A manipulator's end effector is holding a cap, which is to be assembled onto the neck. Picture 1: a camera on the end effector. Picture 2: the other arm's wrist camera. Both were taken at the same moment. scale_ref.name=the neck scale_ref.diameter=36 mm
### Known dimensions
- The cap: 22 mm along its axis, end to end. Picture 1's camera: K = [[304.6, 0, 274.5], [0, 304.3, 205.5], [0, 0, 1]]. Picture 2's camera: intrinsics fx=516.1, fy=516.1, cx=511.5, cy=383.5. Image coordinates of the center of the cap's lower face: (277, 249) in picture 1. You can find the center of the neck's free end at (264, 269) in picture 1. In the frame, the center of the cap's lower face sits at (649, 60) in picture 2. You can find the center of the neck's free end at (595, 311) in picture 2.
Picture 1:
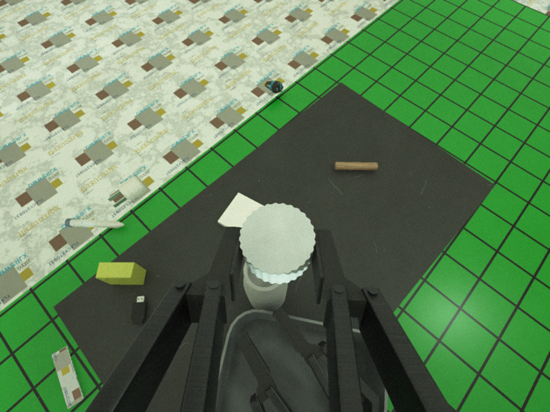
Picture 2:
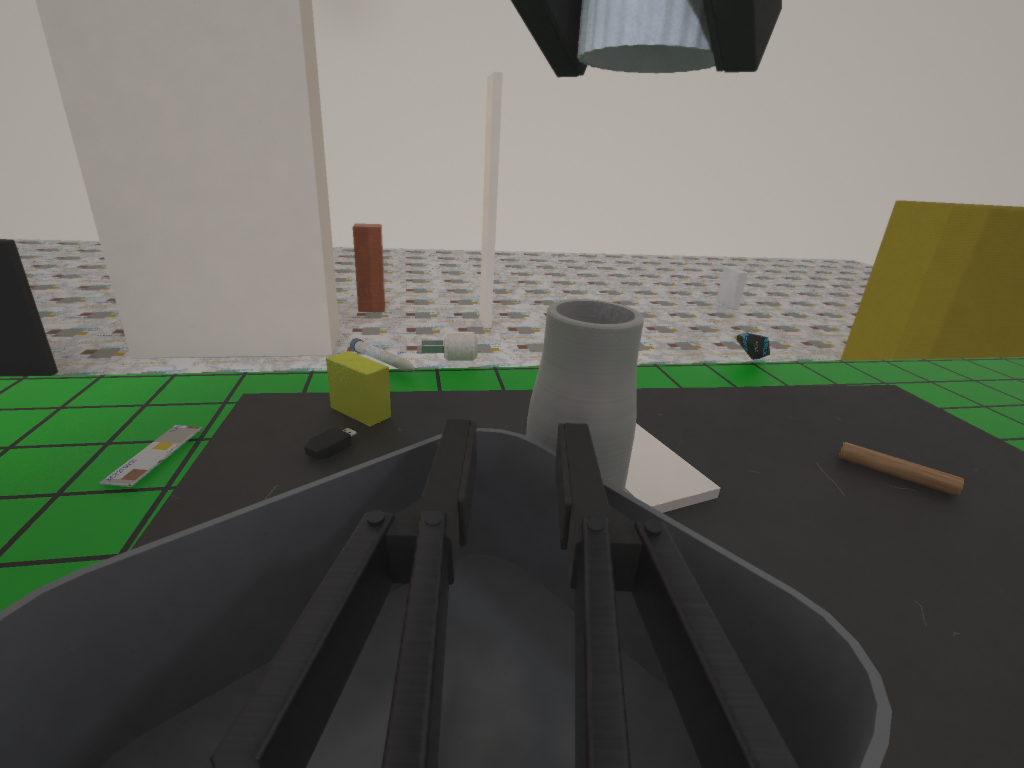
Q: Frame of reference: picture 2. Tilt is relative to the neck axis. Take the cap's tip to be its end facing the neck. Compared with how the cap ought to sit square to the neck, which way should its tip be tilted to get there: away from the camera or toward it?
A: Away from the camera

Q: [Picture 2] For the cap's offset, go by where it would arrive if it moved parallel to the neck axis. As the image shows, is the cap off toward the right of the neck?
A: Yes

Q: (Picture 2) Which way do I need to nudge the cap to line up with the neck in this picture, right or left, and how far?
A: Left, 6.4 mm

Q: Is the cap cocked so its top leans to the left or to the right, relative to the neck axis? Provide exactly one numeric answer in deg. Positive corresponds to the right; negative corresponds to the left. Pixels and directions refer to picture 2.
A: -1

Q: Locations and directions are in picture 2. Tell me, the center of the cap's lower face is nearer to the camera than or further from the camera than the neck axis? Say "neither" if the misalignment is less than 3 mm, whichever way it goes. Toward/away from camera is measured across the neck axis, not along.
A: Nearer
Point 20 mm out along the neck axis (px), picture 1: (263, 263)
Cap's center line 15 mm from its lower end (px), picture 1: (277, 241)
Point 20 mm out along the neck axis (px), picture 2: (602, 257)
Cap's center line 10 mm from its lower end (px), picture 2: (655, 19)
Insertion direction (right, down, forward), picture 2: [-0.06, 0.91, 0.41]
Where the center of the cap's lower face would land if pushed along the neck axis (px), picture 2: (611, 322)
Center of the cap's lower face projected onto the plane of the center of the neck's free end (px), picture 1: (276, 278)

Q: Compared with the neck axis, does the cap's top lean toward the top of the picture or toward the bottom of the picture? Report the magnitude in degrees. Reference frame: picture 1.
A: Up, 1 deg

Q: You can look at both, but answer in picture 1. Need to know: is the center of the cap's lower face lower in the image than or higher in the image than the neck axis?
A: Lower

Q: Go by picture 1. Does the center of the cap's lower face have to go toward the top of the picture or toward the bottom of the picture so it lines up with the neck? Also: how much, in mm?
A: Up, 7.7 mm
